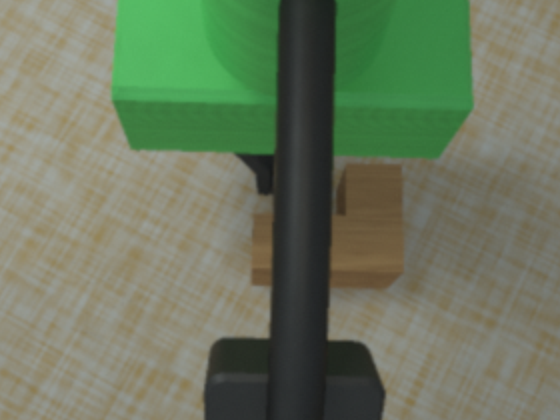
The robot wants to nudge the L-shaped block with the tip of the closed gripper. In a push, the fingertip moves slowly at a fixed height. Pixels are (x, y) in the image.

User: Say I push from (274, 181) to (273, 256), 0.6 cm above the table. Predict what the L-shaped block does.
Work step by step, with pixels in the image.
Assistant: In the image, it goes mostly down.
The center of mass is at (335, 239). Projected to the push's height, it's at (332, 245).
The push's line passes left of the center of mass.
Pushing down, left of the center of mass, turns it counterclockwise.
Answer: It slides, and turns counterclockwise by about 25° (seen from above).
